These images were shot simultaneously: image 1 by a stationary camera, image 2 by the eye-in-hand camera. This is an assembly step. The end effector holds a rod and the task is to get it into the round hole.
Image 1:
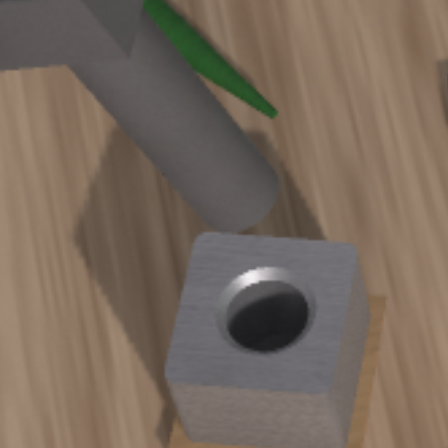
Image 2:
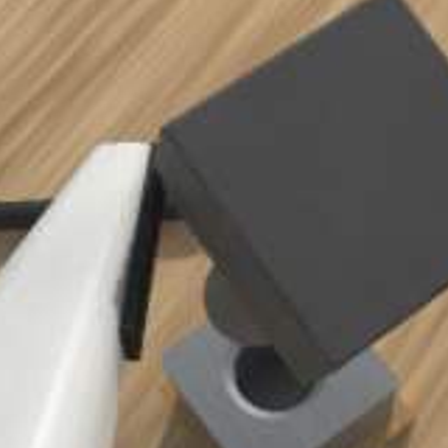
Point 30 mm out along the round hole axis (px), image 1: (244, 232)
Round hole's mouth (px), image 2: (275, 368)
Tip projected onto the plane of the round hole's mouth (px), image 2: (269, 368)
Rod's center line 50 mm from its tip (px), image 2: (304, 237)
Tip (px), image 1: (238, 195)
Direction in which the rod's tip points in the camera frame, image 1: [0.26, 0.52, 0.81]
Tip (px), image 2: (253, 296)
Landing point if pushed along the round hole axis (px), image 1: (269, 307)
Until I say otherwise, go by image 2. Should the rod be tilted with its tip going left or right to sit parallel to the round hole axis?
Right
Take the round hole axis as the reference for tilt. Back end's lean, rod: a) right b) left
a
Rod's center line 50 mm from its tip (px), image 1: (116, 50)
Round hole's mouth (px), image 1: (265, 310)
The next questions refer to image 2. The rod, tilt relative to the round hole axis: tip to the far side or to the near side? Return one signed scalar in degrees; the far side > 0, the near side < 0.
14
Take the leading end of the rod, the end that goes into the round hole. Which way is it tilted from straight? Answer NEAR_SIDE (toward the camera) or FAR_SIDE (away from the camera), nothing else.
FAR_SIDE
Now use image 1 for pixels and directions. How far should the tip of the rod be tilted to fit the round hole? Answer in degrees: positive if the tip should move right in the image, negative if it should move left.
-16°
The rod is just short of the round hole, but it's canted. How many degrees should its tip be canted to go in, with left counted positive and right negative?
+16°
